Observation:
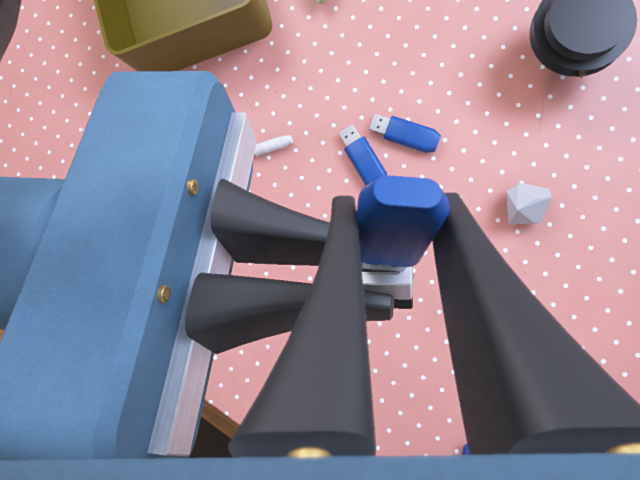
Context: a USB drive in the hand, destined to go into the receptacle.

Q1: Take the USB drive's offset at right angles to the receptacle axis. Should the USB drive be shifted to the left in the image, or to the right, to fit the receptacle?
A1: It should be shifted to the left.
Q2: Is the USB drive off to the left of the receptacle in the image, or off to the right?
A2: It's off to the right.
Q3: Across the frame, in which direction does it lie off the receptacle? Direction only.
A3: right
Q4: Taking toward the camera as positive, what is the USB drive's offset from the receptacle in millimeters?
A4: 1 mm
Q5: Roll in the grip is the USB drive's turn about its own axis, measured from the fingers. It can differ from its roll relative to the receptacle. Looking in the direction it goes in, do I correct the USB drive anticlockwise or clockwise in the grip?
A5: anticlockwise
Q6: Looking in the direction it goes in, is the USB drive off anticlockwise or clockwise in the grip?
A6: clockwise
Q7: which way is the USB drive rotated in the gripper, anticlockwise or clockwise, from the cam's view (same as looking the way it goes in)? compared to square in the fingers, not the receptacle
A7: clockwise
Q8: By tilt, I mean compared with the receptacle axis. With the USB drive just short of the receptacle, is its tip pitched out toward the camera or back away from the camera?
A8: Back away from the camera
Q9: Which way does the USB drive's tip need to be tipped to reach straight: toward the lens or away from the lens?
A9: Toward the lens, by 8°.
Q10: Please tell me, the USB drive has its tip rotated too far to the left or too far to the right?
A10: Too far to the left.
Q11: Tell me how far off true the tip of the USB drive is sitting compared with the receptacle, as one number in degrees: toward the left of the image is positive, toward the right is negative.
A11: 8°
